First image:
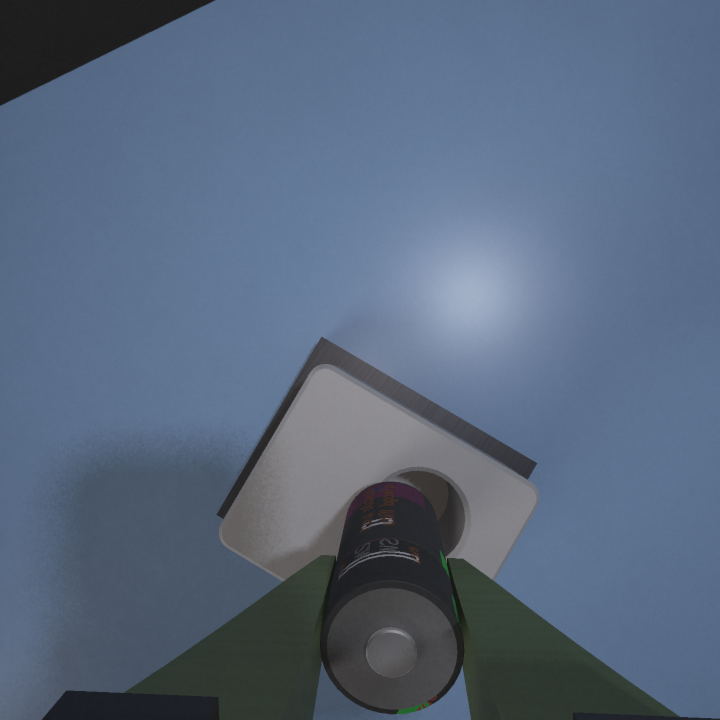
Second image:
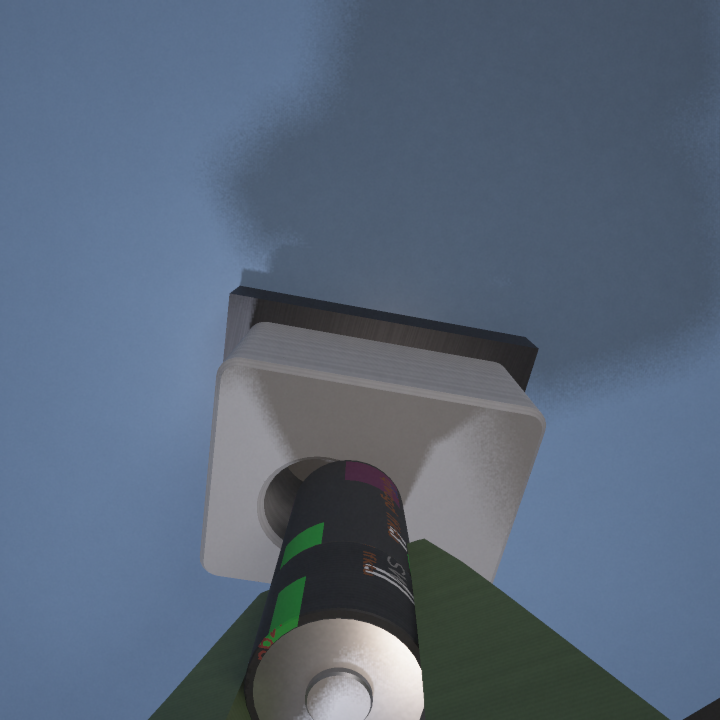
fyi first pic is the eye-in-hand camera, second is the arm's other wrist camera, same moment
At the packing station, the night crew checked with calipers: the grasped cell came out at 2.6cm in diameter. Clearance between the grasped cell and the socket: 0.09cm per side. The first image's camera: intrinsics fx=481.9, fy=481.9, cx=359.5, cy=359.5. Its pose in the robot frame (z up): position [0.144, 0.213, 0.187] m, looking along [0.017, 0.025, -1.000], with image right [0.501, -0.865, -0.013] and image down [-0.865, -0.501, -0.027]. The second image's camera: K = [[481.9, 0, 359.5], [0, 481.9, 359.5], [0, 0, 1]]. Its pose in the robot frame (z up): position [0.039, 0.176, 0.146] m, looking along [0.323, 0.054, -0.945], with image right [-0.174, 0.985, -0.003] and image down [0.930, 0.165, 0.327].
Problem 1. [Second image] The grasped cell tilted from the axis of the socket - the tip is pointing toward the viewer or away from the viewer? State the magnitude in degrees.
8 degrees away
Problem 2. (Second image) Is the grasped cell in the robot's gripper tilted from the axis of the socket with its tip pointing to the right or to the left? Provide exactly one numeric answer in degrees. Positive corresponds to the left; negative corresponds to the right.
-1
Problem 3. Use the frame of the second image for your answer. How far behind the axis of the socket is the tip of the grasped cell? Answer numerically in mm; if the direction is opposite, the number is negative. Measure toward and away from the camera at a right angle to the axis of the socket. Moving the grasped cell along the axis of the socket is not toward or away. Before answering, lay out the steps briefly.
The second image: tip at (348, 510), socket at (318, 511)
The first image: tip at (391, 525), socket at (418, 519)
Let g be the gap along the axis, d the offset away from the second image's camera, and s the offset to the right in the second image
s ≈ 7.1 mm
In the second image it looks -0.8 mm out along the axis: 0.6 g + 0.8 d - 0.04 s = -0.8
In the first image it looks -1.0 mm out along the axis: 0.3 g - 0.67 d - 0.67 s = -1.0
Solving: g = 4.1 mm, d = -3.8 mm
Final answer: -3.8
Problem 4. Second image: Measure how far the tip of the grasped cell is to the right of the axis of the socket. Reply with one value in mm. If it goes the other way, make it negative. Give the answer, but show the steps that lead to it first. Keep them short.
Tip at (348, 510), socket at (318, 511)
Gap along the axis ≈ 4.1 mm
Pushed straight in, it lands at (348, 500)
Its miss has a component of 28.9 px to the right
Scale that way ≈ 4.06 px/mm
Offset = 28.9 / 4.06 = 7.1 mm
Final answer: 7.1
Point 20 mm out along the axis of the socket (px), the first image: (426, 544)
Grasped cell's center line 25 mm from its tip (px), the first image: (391, 573)
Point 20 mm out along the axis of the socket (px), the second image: (310, 570)
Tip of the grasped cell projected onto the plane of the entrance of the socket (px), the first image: (390, 520)
